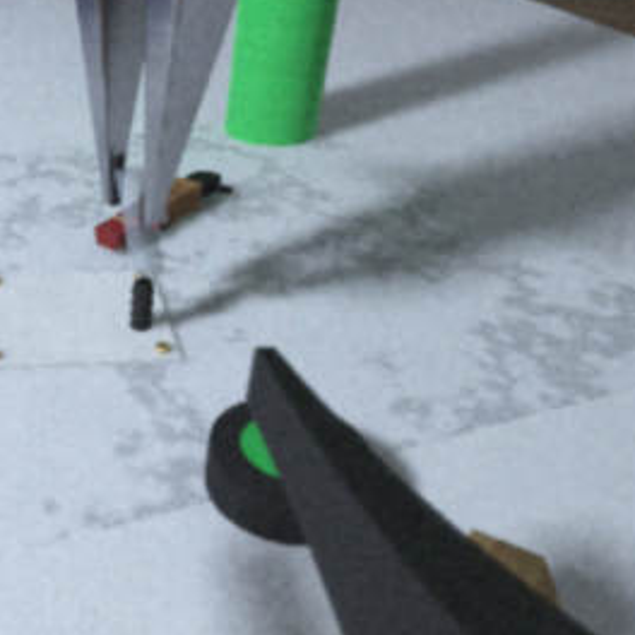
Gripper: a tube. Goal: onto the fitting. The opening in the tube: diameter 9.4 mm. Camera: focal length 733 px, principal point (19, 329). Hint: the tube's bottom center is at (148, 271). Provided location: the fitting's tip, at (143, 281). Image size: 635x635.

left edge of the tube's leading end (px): (133, 274)
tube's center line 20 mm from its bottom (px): (140, 220)
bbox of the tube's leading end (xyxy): [133, 266, 164, 277]
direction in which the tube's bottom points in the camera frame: [0.22, 0.90, 0.38]
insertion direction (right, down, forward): [0.04, 0.83, 0.56]
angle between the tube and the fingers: 16°
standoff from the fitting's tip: 3 mm
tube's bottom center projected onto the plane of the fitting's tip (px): (148, 279)

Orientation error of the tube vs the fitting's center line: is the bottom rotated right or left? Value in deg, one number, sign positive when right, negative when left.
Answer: 12

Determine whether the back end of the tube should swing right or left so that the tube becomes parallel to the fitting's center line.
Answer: right

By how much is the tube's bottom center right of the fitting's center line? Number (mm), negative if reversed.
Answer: 2

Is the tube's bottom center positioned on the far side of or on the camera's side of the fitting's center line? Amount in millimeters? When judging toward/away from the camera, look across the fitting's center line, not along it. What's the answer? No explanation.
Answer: 2 mm to the far side

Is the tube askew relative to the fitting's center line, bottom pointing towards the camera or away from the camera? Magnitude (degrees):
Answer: 9° towards
